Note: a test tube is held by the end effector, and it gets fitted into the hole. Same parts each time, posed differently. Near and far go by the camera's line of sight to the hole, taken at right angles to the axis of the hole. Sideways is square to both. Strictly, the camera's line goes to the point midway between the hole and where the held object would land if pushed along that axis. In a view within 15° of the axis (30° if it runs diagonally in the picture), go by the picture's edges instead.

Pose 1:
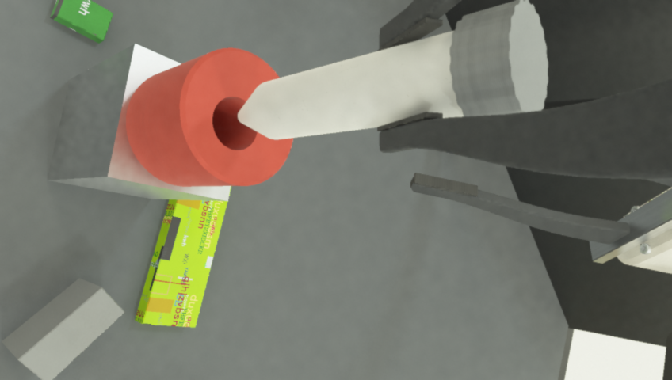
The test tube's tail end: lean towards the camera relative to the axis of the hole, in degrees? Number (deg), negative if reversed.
0

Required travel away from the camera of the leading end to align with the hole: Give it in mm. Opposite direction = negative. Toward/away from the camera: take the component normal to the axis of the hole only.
0

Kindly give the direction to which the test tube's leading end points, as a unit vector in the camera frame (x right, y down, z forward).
[-0.74, 0.00, 0.67]

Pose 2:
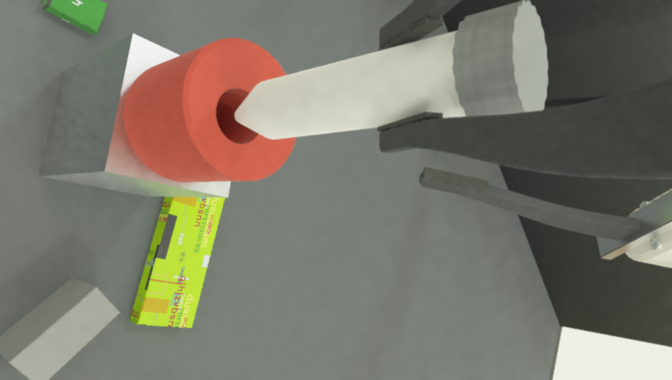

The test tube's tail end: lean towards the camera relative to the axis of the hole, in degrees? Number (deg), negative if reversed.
0

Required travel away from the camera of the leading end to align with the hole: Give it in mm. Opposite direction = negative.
0

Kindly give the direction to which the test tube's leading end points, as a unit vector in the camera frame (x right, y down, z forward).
[-0.76, 0.00, 0.65]

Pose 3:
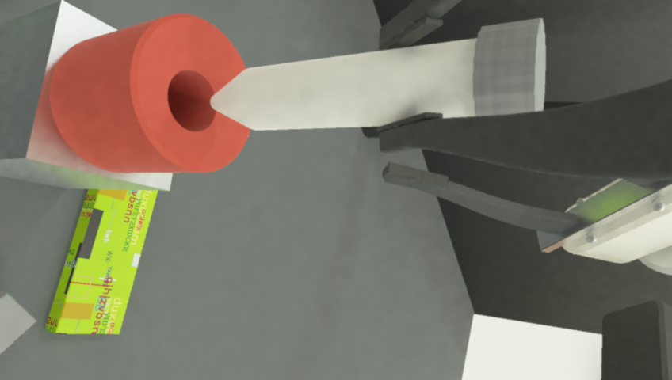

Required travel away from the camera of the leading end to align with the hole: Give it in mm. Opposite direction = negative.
-8

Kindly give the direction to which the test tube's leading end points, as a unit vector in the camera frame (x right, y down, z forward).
[-0.86, -0.05, 0.50]

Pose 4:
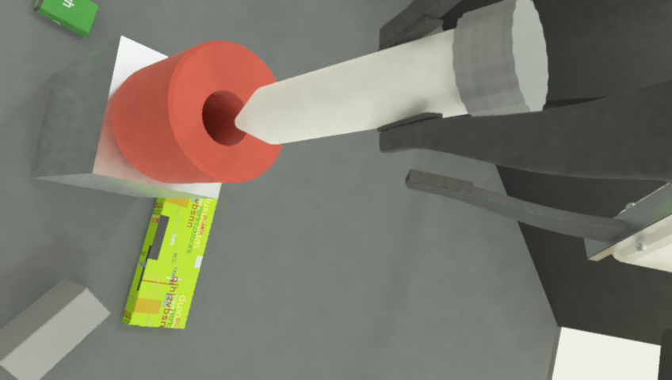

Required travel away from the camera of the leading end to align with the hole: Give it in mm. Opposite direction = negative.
-3

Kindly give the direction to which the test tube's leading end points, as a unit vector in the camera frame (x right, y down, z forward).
[-0.76, 0.04, 0.65]

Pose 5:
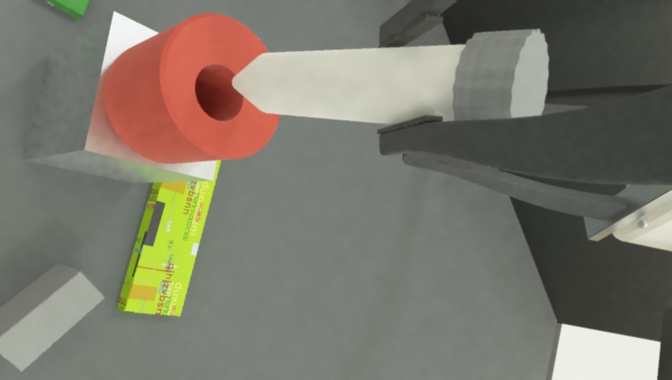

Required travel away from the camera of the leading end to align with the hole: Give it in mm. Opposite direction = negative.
-6

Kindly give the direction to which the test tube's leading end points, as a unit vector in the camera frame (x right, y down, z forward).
[-0.77, -0.17, 0.62]

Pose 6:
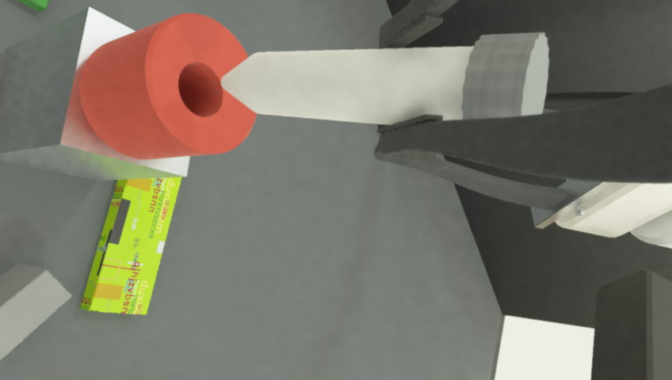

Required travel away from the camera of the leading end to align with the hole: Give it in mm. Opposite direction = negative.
2

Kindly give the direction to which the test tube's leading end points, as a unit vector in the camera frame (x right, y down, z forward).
[-0.82, -0.16, 0.55]

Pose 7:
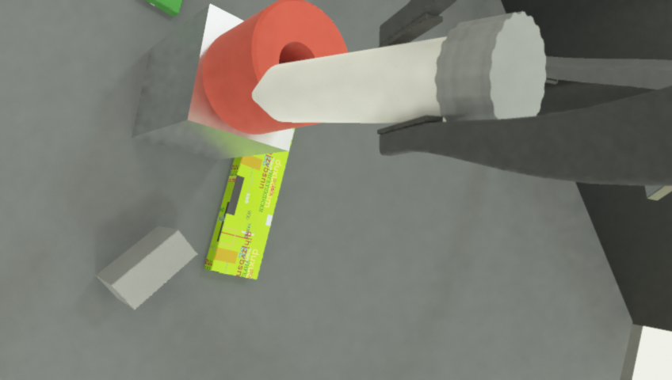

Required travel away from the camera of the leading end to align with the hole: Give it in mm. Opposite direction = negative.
32

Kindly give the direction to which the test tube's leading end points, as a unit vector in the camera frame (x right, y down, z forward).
[-0.67, -0.13, 0.73]

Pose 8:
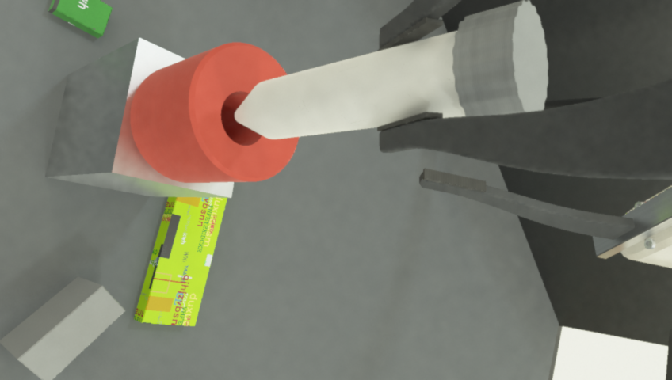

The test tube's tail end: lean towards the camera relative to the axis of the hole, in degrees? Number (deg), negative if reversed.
0

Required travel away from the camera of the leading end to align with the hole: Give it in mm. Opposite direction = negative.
4

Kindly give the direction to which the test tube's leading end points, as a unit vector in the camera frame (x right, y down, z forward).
[-0.76, 0.00, 0.65]
